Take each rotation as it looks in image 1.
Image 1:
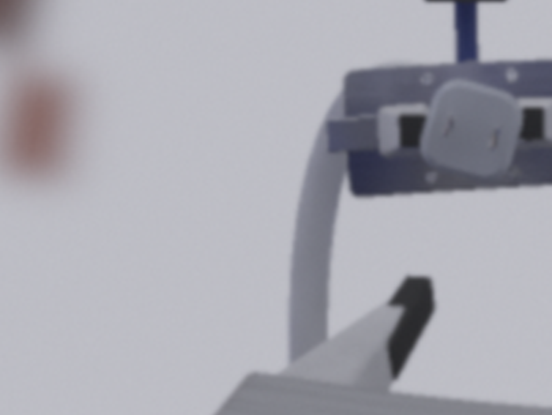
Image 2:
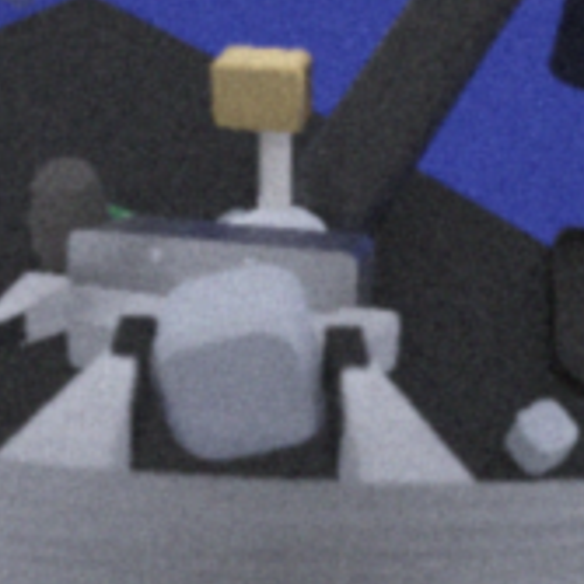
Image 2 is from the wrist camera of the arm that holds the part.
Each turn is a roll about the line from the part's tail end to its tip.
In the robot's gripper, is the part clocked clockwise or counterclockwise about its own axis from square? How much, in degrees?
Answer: 19° clockwise
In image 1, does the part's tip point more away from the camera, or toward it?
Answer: toward
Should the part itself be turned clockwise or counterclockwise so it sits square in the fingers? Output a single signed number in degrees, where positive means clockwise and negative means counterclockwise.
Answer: -19
